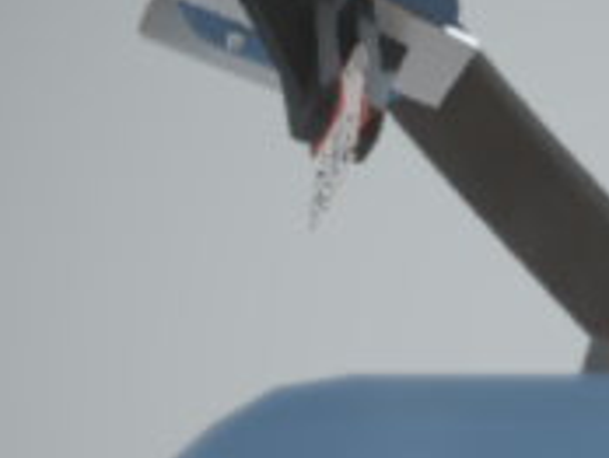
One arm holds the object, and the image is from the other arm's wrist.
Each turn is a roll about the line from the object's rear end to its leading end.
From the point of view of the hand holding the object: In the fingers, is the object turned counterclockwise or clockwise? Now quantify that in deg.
9 degrees clockwise

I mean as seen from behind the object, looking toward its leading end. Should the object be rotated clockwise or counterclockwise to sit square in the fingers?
counterclockwise
